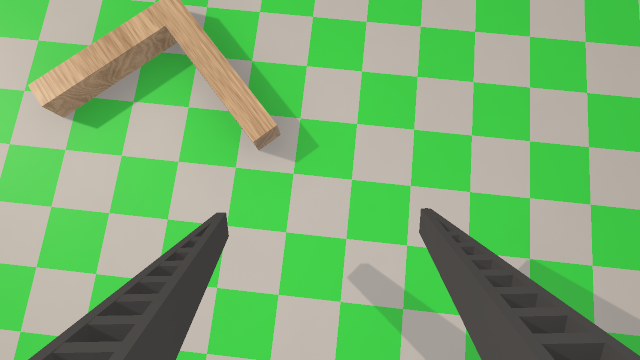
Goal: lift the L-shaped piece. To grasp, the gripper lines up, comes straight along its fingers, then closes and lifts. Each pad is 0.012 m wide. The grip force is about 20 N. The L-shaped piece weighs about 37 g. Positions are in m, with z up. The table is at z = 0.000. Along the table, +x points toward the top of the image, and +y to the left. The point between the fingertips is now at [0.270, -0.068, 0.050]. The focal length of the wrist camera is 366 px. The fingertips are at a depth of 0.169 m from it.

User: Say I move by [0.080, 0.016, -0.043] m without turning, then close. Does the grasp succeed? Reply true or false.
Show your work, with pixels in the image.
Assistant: Open fingertips: [226, 99] and [369, 96]
Their height above the table: 0.007 m
Way in: a finger hits the L-shaped piece at [220, 98].
Answer: false

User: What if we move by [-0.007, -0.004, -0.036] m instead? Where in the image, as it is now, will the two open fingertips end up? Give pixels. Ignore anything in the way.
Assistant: [249, 241] and [410, 238]

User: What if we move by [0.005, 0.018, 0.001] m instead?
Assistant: [188, 212] and [380, 208]
